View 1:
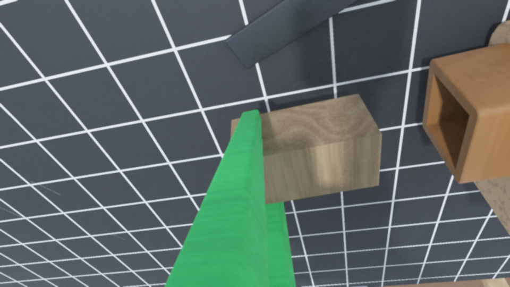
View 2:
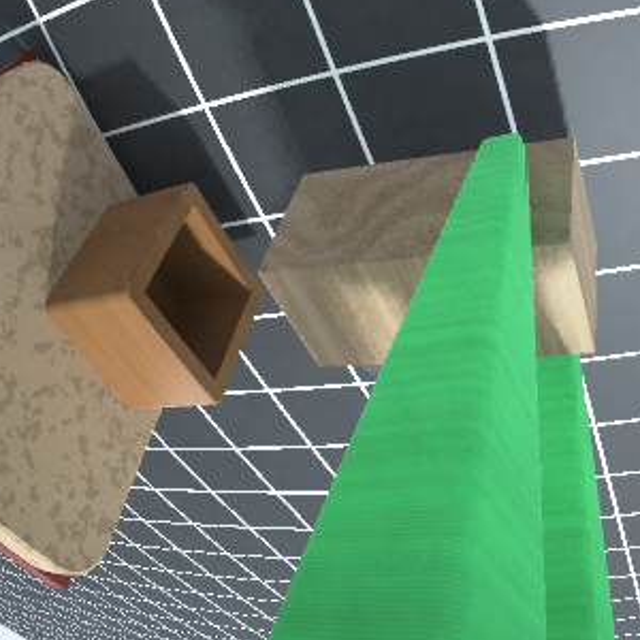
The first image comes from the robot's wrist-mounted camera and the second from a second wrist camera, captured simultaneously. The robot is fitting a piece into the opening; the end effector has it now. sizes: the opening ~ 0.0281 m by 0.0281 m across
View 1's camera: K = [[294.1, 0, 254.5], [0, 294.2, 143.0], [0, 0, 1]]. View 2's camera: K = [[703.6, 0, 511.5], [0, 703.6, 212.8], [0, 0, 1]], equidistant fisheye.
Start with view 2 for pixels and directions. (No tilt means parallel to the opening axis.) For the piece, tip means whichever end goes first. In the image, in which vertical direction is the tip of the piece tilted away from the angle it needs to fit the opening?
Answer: Up
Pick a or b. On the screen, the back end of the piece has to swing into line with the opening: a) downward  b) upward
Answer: b
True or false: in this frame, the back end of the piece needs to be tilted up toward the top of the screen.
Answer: True
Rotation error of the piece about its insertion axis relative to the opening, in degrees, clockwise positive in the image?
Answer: -2
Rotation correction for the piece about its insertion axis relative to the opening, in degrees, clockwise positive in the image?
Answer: +2
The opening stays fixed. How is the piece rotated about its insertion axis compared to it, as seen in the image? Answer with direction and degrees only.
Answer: counterclockwise 2 degrees
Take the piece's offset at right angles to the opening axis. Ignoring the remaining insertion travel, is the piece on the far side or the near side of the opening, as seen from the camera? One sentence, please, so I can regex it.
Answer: It is on the near side.
